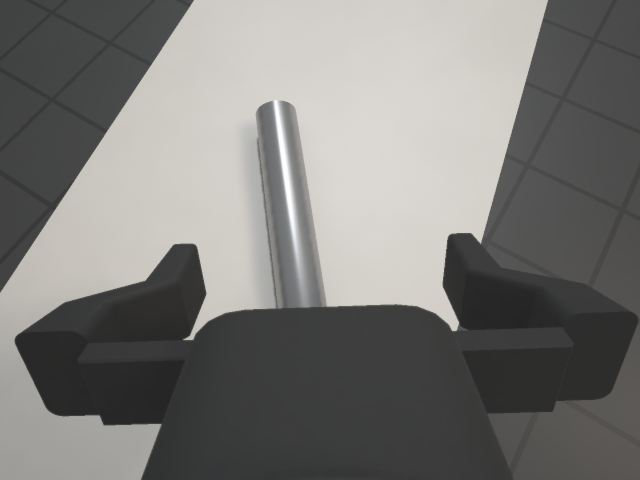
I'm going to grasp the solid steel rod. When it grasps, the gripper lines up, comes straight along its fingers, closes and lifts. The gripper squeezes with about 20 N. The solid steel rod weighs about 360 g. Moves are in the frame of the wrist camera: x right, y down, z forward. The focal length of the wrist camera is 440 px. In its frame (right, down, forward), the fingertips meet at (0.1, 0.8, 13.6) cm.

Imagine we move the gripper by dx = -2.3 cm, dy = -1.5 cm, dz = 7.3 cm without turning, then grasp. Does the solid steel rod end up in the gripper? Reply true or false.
true

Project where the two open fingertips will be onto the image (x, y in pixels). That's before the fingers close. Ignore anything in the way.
(194, 228) and (351, 222)
